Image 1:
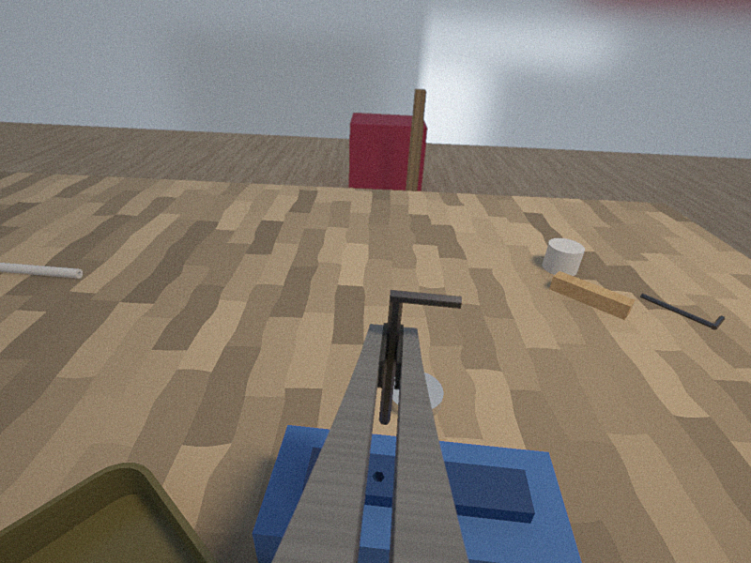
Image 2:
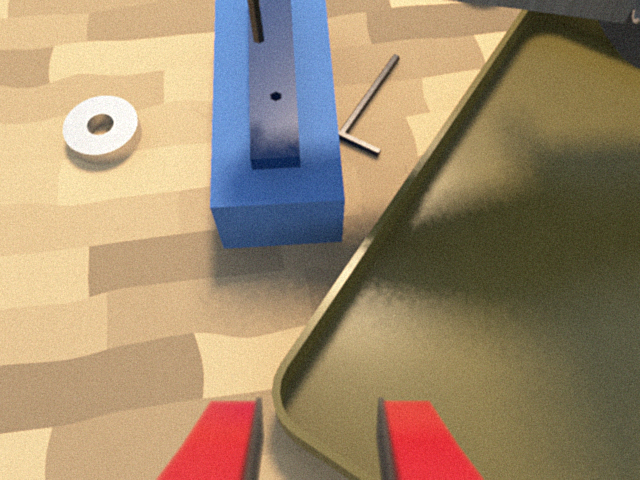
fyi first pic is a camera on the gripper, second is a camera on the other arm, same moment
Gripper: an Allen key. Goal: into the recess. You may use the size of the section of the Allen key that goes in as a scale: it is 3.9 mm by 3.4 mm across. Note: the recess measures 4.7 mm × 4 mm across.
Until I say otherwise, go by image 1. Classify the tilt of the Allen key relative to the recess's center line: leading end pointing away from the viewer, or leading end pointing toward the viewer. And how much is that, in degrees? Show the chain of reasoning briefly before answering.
If it were straight, the Allen key would be seen about 40° from end-on
It's seen about 41° from end-on
Its tail end leans 41 - 40 = 1° away from the viewer, so its leading end points toward the viewer
=> Toward, 1°
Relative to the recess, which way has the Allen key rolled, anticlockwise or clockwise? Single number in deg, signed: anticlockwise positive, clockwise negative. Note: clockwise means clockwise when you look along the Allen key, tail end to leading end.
0
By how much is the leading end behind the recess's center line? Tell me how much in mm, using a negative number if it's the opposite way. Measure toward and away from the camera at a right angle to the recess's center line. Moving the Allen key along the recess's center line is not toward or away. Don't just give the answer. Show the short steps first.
Image 1: leading end at [384, 421], recess at [378, 476]
Image 2: leading end at [259, 39], recess at [275, 96]
Let g be the gap along the axis, d the offset away from image 1's camera, and s the offset to the right in image 1
s ≈ 0.5 mm
In image 1 it looks 17.3 mm out along the axis: 0.55 g + 0.84 d = 17.3
In image 2 it looks -3.4 mm across the axis (right is positive): -1.0 d + 0.05 s = -3.4
Solving: g = 26.2 mm, d = 3.4 mm
=> 3.4
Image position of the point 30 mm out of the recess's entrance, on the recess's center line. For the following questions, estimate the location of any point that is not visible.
[382, 422]
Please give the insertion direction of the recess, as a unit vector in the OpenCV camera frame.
[-0.05, 0.85, 0.53]
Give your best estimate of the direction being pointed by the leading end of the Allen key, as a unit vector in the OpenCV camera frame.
[-0.06, 0.86, 0.51]
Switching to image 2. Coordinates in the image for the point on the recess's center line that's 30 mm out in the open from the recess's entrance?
[269, 31]
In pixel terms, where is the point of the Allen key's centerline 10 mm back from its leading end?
[255, 14]
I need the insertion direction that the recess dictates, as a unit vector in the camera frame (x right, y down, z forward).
[0.00, 0.46, 0.89]
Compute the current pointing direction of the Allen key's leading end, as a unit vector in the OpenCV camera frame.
[0.02, 0.46, 0.89]
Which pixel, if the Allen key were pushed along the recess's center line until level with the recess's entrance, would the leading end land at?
[266, 95]
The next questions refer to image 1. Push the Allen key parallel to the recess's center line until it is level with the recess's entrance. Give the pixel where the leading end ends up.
[380, 468]
